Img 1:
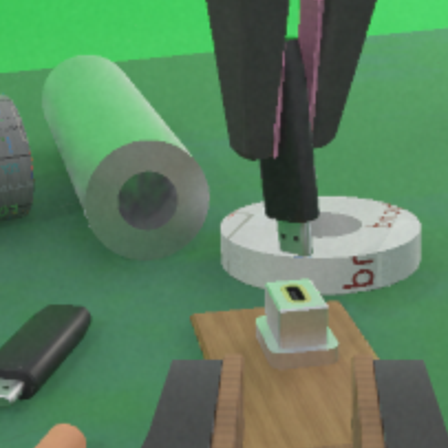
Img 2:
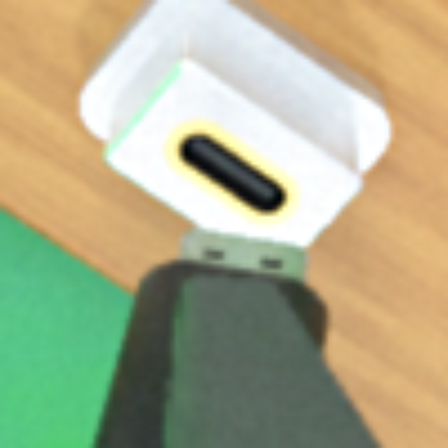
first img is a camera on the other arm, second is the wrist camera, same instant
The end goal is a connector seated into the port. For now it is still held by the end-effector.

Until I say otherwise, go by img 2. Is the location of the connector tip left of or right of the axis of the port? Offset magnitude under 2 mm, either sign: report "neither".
neither
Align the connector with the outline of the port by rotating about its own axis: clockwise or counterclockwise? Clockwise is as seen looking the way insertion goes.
clockwise
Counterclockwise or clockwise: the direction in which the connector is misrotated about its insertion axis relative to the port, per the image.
counterclockwise
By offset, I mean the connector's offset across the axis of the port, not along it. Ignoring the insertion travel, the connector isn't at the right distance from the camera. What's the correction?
Bring it closer to the camera.
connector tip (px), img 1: (296, 252)
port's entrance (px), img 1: (295, 293)
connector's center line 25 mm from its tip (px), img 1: (282, 122)
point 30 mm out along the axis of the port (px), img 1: (293, 141)
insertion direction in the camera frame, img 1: [0.01, 0.93, 0.37]
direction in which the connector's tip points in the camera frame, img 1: [0.10, 0.94, 0.32]
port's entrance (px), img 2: (232, 173)
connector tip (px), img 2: (245, 248)
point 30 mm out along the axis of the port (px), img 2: (224, 422)
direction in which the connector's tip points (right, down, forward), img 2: [0.20, -0.56, 0.80]
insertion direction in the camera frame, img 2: [0.10, -0.55, 0.83]
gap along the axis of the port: 8.8 mm
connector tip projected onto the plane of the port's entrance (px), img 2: (247, 184)
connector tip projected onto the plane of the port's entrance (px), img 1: (296, 295)
